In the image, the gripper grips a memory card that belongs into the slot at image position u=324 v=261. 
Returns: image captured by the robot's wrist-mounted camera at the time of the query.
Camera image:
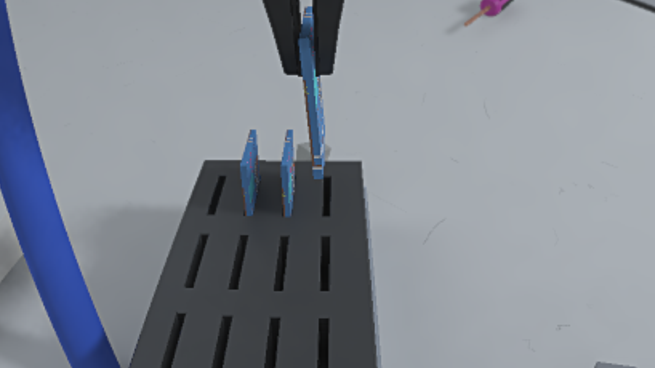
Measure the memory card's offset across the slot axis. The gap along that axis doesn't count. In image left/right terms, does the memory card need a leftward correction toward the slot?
No
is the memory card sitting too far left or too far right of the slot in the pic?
too far left
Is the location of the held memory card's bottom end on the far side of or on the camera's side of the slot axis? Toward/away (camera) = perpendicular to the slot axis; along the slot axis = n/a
Camera's side
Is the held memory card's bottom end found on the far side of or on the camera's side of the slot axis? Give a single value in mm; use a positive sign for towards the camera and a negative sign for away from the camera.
9.1
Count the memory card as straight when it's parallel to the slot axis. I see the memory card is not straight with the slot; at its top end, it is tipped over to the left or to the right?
It is tipped to the left.
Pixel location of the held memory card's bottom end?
(319, 152)
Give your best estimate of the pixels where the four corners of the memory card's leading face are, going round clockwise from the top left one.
(316, 128), (325, 128), (323, 179), (313, 180)
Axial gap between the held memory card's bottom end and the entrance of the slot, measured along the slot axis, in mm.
42.2 mm
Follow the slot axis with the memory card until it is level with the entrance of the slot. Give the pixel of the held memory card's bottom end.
(321, 282)
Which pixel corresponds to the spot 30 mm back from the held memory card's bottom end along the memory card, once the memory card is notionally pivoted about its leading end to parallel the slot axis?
(318, 29)
